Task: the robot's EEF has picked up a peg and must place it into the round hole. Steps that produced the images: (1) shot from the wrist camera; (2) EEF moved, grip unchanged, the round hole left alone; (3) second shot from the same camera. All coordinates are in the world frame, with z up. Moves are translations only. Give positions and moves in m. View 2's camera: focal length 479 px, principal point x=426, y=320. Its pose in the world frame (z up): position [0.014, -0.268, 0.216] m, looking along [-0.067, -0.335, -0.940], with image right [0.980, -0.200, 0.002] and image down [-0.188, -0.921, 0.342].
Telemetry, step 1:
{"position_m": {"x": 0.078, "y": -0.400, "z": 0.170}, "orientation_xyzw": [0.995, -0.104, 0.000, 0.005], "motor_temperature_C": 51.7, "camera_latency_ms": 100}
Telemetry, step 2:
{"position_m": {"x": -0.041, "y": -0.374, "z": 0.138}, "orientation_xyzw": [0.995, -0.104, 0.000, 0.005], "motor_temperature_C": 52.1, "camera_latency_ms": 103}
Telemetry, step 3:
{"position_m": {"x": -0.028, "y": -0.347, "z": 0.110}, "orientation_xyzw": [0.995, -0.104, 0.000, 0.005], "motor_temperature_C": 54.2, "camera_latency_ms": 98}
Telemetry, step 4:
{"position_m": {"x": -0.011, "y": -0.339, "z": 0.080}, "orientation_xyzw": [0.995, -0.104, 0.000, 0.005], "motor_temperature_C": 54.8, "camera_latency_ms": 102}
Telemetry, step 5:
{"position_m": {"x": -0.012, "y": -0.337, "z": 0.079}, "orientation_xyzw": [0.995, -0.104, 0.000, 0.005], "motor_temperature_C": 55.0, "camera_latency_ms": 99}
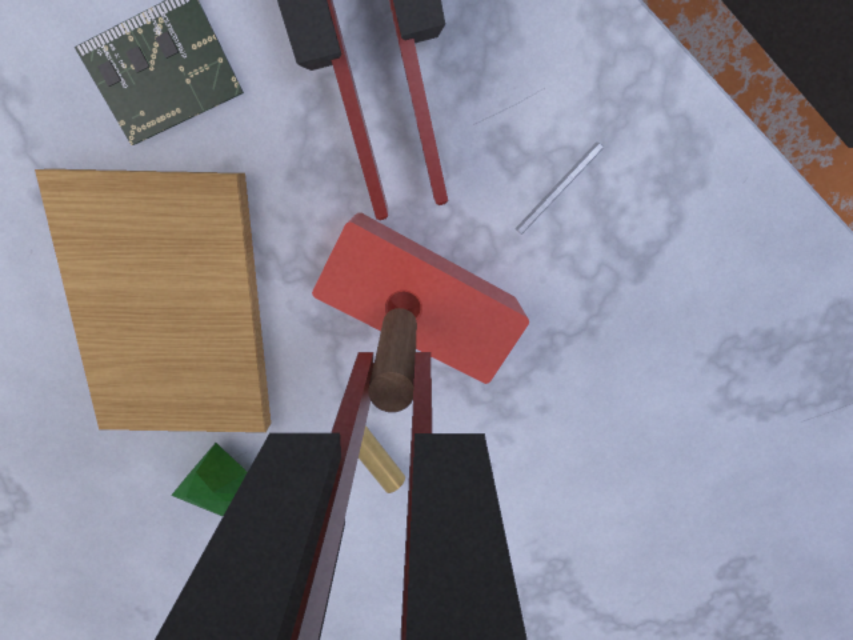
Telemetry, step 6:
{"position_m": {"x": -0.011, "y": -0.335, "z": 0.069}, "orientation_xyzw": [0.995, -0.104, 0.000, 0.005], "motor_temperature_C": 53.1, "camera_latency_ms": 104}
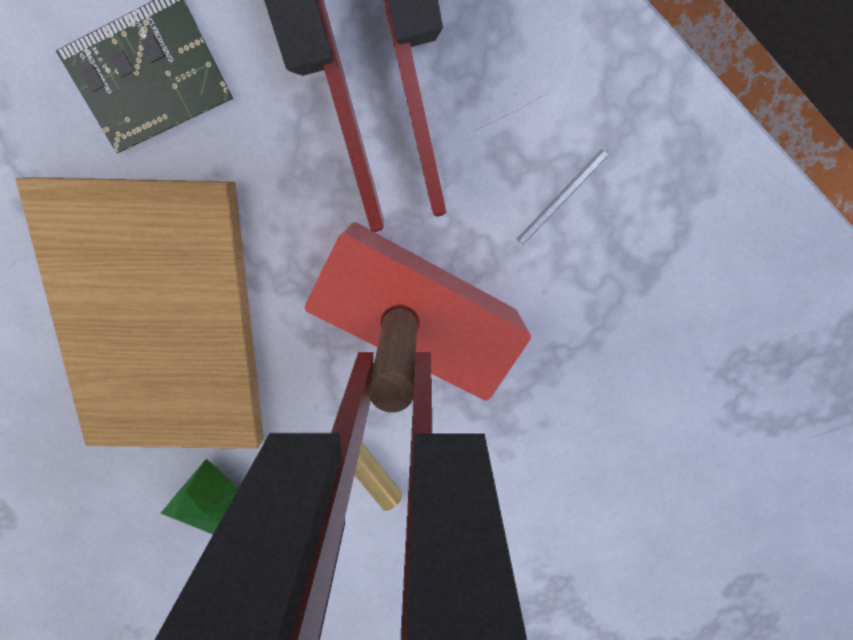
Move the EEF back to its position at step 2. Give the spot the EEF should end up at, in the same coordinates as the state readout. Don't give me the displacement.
{"x": -0.041, "y": -0.374, "z": 0.138}

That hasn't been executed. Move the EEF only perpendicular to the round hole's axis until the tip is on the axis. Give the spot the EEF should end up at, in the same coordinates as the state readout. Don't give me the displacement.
{"x": -0.011, "y": -0.335, "z": 0.069}
